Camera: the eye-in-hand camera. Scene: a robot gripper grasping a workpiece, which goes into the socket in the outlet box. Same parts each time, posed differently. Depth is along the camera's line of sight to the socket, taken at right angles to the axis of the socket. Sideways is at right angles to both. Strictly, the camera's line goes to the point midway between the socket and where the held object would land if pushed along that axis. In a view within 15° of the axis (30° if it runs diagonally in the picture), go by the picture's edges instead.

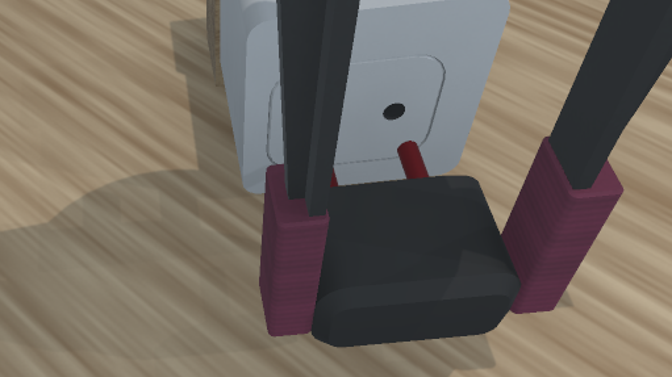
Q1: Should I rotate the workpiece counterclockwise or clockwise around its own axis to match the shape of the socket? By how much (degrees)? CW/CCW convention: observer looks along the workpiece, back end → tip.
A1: 0°

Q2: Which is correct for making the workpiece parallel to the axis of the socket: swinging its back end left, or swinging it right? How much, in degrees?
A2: 0°

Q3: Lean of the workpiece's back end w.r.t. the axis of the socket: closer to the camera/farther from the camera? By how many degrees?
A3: 0°

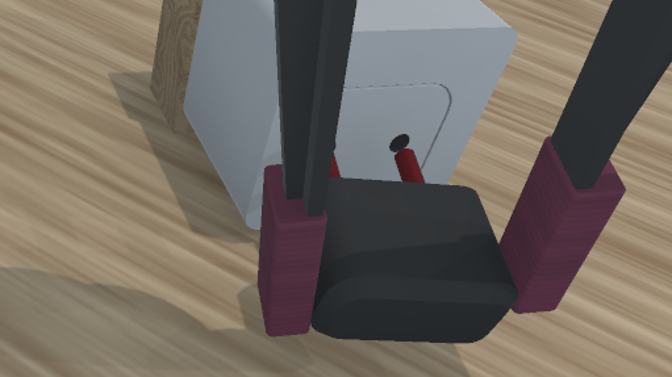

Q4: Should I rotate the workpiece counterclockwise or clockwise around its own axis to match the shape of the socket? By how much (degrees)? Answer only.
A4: 0°

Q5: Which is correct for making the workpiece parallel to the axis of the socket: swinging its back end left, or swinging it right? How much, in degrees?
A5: right, 14°

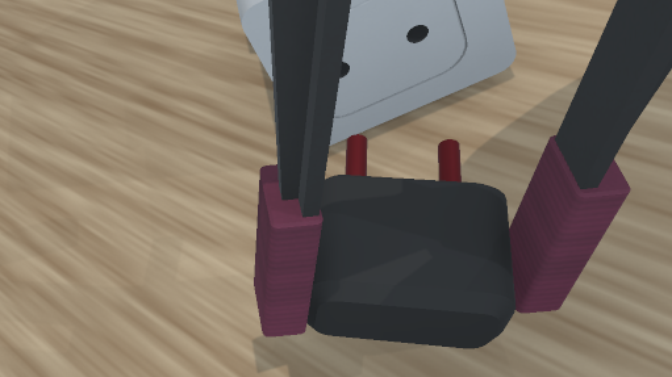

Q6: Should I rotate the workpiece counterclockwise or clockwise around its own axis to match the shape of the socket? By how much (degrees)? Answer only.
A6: counterclockwise, 25°

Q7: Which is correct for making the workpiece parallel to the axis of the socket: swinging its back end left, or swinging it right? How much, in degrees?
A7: right, 14°

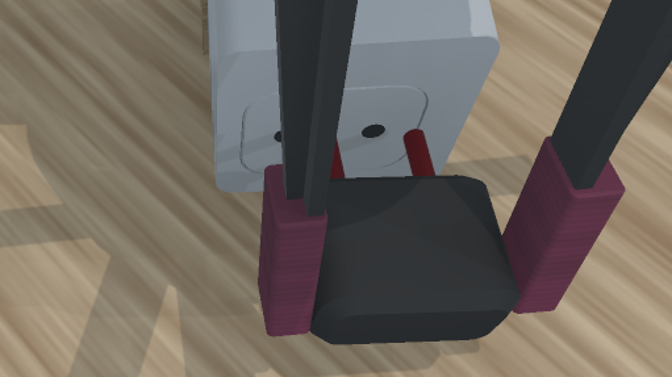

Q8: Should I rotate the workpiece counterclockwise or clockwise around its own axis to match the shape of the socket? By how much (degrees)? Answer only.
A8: counterclockwise, 7°

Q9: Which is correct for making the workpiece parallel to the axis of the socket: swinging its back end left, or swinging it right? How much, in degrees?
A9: left, 4°

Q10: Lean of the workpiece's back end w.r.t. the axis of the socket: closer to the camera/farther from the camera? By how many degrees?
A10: closer, 2°

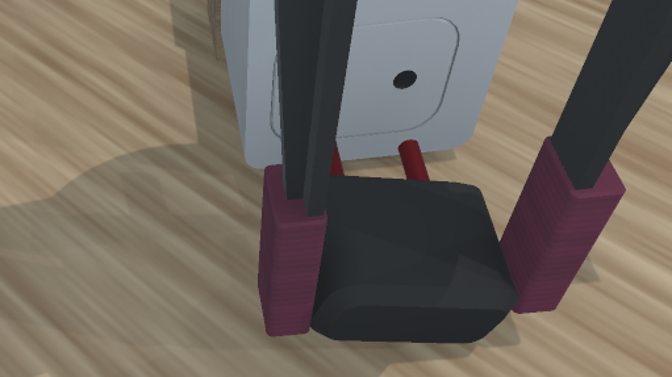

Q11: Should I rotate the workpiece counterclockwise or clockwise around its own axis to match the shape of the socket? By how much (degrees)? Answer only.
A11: counterclockwise, 14°

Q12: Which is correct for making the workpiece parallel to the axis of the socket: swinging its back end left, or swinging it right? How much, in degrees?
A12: right, 2°

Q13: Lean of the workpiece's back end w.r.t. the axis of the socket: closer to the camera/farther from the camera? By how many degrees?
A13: farther, 4°

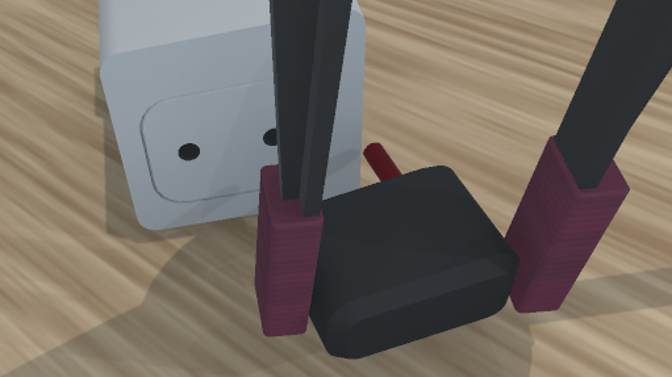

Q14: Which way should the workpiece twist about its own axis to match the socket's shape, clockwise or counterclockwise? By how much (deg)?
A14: 0°

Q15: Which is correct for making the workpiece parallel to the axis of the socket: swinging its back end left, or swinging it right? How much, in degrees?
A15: left, 11°

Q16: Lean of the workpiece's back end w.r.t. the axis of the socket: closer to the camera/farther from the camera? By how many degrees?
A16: farther, 4°

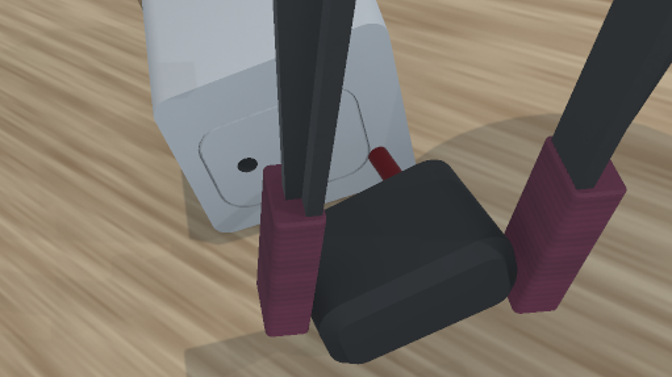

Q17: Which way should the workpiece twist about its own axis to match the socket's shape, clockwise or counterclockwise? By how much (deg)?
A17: clockwise, 2°

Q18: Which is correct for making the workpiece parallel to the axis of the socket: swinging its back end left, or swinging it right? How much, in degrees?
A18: left, 10°

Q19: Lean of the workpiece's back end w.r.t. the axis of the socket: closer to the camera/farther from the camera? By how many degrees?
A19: closer, 7°

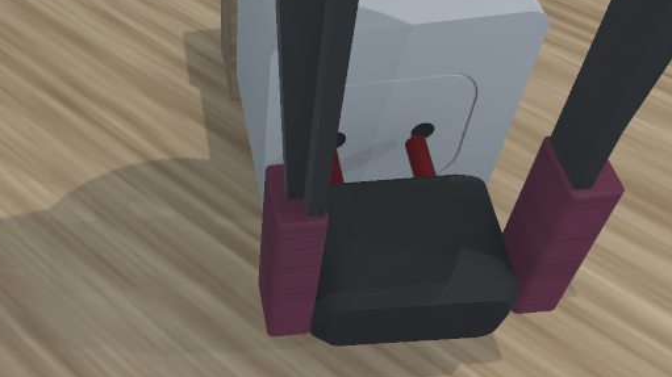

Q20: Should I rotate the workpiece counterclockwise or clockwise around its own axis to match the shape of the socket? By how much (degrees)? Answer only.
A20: 0°

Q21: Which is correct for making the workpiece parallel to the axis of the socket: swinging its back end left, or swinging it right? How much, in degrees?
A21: right, 3°

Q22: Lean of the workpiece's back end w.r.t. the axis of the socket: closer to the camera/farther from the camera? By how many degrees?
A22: farther, 2°
